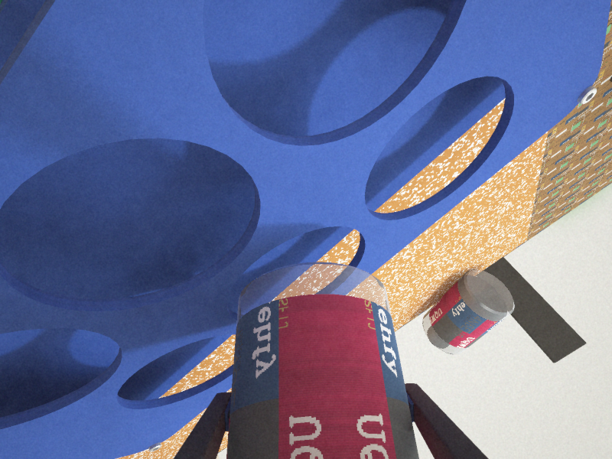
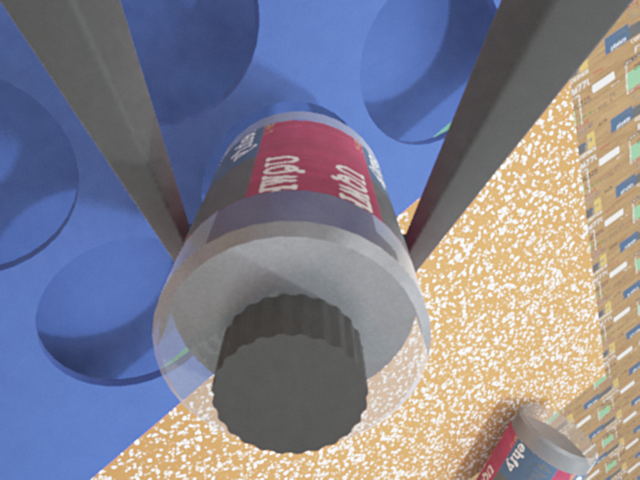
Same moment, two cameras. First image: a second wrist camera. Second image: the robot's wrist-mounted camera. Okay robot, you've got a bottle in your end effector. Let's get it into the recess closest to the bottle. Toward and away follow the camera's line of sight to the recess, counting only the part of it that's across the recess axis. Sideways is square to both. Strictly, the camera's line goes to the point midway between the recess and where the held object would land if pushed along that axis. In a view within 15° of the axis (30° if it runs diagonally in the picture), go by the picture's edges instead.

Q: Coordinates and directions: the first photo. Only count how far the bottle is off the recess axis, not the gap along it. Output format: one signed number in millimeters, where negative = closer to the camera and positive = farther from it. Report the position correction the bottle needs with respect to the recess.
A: 2.5

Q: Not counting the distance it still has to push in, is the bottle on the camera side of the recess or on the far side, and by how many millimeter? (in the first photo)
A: On the camera side, 2.5 mm.

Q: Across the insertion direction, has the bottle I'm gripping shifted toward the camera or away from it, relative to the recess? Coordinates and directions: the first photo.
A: It has shifted toward the camera.

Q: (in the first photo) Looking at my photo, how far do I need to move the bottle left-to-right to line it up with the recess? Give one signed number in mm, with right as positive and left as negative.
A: -0.7 mm

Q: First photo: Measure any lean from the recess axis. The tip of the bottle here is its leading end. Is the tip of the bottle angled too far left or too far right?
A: Too far right

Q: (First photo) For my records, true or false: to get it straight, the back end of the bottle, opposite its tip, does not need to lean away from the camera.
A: False

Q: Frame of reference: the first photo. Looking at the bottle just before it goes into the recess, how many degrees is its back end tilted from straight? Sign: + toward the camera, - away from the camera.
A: +7°

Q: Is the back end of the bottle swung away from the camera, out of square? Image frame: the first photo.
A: No
